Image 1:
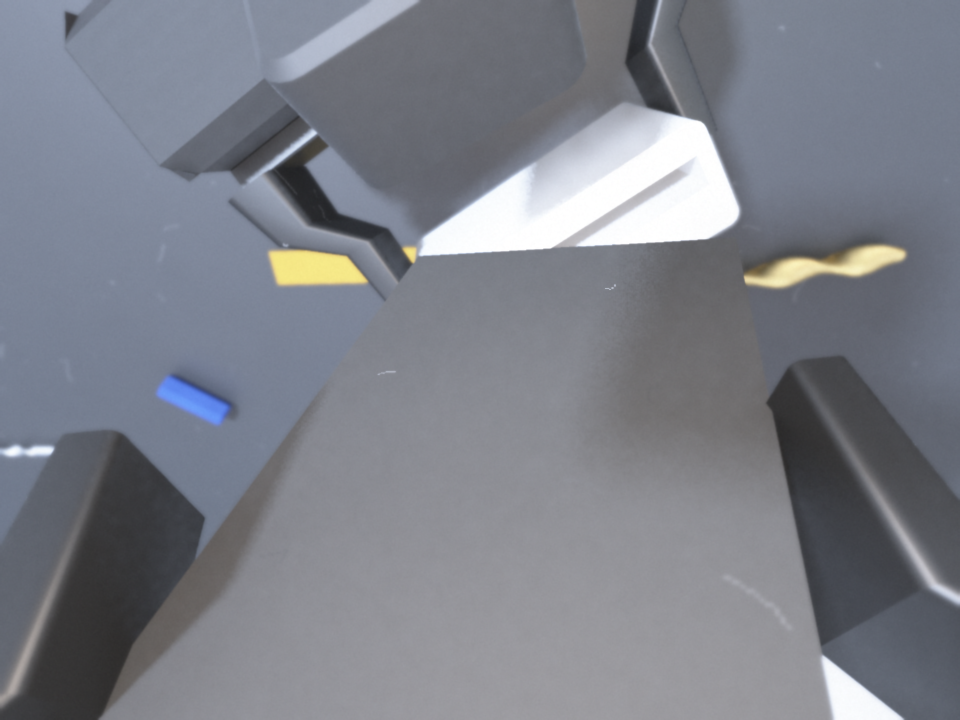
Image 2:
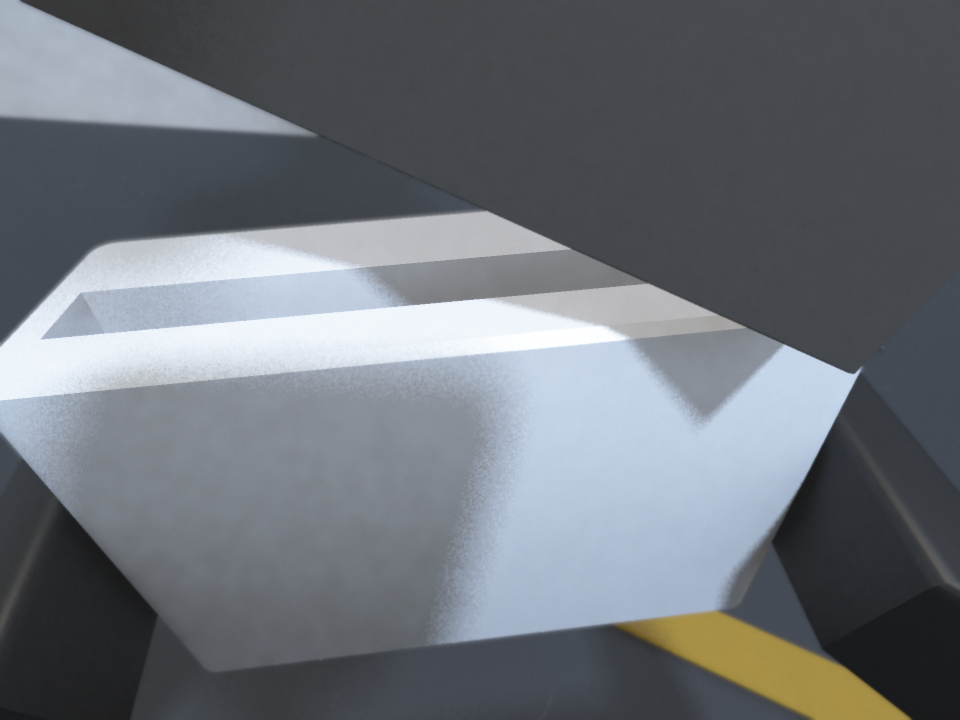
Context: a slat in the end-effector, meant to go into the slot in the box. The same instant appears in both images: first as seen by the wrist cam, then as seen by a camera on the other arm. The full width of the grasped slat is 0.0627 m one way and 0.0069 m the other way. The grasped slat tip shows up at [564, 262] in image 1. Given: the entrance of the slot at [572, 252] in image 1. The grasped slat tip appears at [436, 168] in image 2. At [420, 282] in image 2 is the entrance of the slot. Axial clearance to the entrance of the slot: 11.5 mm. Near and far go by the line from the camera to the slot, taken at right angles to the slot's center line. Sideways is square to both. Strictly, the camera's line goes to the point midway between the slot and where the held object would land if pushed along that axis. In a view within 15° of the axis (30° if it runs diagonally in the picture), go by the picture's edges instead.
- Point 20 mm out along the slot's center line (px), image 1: [593, 285]
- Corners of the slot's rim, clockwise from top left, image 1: [446, 313], [697, 154], [710, 185], [463, 337]
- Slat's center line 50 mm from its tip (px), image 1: [511, 439]
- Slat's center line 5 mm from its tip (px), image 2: [455, 98]
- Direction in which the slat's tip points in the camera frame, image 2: [-0.31, 0.74, 0.60]
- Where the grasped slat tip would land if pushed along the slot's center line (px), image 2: [448, 302]
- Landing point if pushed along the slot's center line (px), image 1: [554, 244]
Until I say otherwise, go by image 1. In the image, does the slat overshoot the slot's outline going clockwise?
Yes.
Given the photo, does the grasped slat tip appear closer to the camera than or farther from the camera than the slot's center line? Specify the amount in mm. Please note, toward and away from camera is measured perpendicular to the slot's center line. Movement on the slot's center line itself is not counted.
Closer, 4 mm
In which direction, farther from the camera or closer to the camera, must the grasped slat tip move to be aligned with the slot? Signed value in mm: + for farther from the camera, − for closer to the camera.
4
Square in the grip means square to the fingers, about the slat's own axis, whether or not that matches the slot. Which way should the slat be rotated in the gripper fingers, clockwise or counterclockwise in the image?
Clockwise
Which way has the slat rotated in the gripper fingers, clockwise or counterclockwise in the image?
Counterclockwise
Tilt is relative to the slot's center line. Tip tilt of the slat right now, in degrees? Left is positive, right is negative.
-21°
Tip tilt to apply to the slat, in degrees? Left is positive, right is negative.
+21°
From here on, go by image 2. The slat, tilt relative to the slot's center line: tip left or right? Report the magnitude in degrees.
Left, 21°
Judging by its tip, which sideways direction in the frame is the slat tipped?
Left
